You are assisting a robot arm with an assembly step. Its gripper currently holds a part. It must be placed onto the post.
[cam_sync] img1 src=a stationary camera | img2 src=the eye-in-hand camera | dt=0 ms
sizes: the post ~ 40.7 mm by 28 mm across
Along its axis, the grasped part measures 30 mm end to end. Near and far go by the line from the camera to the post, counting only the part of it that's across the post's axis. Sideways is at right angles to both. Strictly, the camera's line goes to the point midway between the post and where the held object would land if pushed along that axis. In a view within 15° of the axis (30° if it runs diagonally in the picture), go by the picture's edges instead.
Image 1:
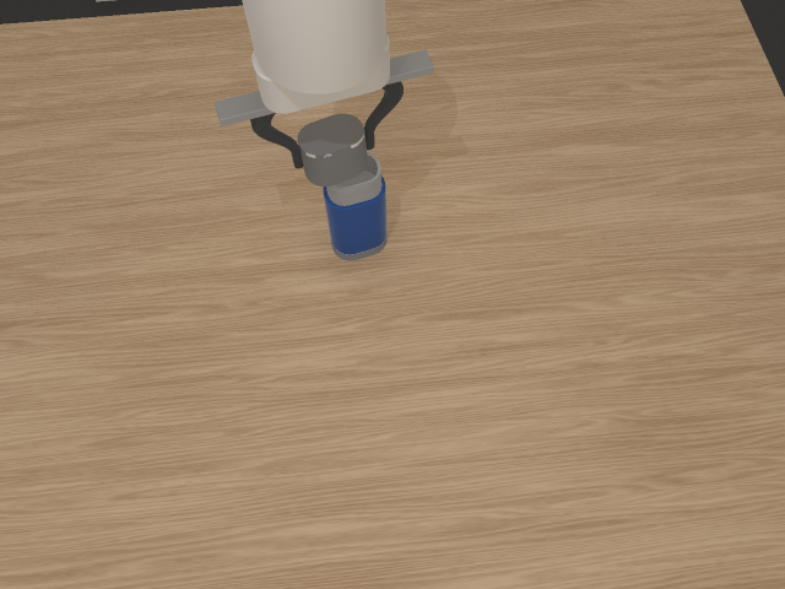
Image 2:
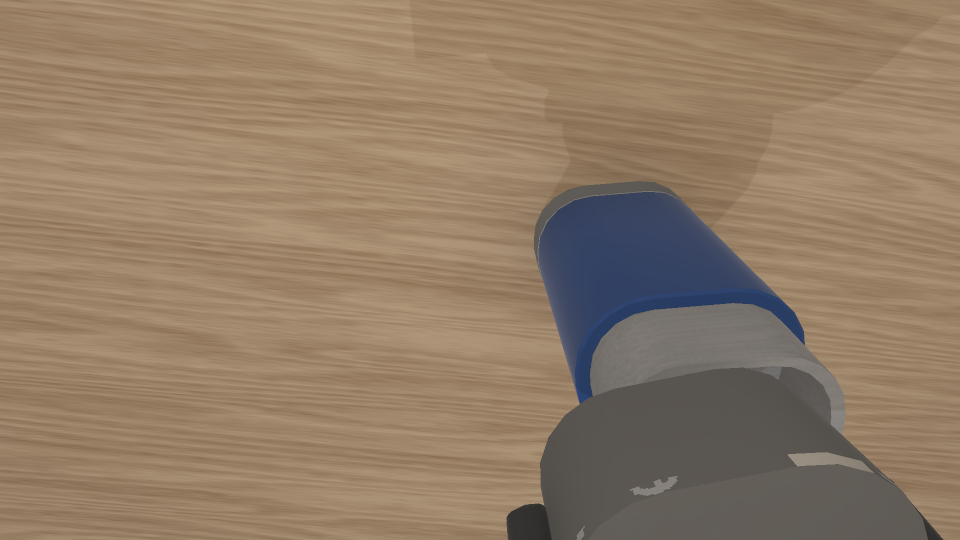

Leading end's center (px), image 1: (336, 165)
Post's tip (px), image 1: (352, 170)
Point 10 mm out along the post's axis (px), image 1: (352, 161)
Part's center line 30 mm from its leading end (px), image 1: (330, 134)
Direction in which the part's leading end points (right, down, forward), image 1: [0.05, 0.54, 0.84]
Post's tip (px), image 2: (728, 431)
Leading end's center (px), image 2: (678, 468)
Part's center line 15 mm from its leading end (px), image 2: (707, 522)
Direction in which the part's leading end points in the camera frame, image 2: [-0.02, -0.25, 0.97]
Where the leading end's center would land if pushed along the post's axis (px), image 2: (662, 434)
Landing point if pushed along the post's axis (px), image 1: (337, 173)
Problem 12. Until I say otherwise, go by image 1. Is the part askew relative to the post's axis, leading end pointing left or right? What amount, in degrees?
Right, 2 degrees
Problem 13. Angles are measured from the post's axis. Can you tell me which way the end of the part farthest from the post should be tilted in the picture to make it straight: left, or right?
Right
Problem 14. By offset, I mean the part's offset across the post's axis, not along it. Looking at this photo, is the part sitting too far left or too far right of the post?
It's sitting too far left.
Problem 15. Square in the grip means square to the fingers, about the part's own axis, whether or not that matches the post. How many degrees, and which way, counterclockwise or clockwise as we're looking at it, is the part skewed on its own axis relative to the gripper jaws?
7 degrees counterclockwise
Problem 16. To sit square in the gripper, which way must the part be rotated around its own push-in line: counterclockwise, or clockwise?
It must be rotated clockwise, by 7 degrees.
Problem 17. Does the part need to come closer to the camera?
No.
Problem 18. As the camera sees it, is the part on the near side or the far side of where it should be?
the near side
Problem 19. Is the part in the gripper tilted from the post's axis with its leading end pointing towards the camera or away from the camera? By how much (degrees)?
Towards, 8 degrees
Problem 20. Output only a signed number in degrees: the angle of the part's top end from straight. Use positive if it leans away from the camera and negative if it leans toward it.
8
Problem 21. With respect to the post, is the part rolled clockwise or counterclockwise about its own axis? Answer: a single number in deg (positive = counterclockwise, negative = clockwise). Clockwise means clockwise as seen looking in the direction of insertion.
7
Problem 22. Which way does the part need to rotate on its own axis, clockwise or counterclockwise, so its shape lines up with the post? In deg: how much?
Clockwise, 7 degrees
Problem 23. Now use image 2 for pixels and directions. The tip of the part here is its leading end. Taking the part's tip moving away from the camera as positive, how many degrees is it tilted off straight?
7°
